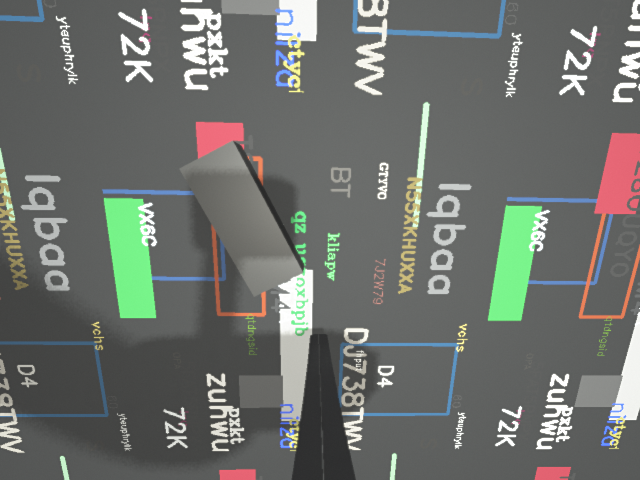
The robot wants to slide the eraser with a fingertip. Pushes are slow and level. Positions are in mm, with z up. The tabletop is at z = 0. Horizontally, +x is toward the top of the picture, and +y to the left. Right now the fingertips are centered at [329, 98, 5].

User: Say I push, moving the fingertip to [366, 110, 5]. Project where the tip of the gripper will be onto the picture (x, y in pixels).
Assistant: [285, 254]

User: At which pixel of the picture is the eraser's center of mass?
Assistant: [247, 221]

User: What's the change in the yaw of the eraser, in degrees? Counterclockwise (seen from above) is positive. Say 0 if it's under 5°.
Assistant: 6
